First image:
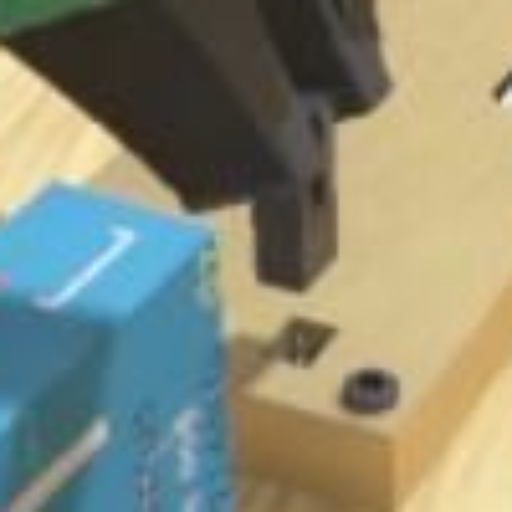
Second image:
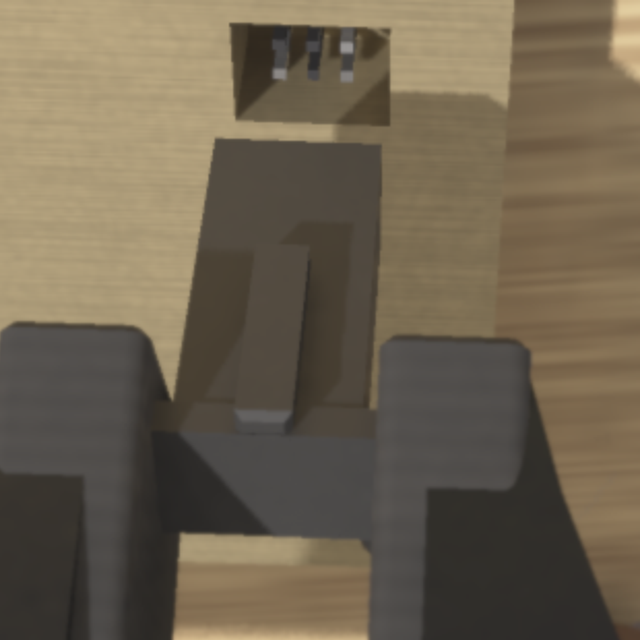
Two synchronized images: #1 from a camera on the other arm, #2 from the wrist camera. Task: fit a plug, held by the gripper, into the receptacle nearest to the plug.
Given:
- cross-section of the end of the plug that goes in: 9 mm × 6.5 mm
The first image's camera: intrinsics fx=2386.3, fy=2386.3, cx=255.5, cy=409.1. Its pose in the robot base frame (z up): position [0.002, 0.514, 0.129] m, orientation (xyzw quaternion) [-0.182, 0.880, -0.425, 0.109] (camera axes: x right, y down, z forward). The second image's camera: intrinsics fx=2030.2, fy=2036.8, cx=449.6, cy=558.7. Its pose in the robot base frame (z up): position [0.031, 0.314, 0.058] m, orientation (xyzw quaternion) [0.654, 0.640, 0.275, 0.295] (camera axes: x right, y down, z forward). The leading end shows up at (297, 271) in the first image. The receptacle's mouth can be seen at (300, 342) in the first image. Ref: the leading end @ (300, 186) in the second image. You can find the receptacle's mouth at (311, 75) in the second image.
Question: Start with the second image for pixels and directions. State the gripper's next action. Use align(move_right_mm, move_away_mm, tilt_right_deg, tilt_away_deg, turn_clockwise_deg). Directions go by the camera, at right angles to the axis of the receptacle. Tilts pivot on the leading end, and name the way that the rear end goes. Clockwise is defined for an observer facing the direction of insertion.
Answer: align(-0.1, 0.0, 0, -1, 0)
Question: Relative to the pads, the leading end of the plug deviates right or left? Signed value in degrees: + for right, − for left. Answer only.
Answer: 0
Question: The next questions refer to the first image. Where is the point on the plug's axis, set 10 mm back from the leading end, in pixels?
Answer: (294, 199)
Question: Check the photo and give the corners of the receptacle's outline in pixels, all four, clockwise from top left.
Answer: (292, 314), (342, 328), (307, 370), (257, 355)
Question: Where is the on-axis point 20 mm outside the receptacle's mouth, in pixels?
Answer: (295, 203)
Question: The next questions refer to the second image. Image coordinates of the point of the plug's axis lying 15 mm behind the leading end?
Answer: (279, 372)
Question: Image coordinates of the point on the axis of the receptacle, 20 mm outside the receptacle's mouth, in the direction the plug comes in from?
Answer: (286, 297)
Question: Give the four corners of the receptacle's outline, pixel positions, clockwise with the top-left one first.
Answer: (229, 22), (390, 28), (389, 126), (235, 121)
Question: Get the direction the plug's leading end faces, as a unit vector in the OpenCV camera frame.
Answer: [0.02, -0.75, 0.67]
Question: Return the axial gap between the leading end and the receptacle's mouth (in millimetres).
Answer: 10
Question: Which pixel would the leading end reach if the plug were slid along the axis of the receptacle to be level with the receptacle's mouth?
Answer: (312, 76)
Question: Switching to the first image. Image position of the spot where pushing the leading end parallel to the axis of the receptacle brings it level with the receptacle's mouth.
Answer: (299, 342)
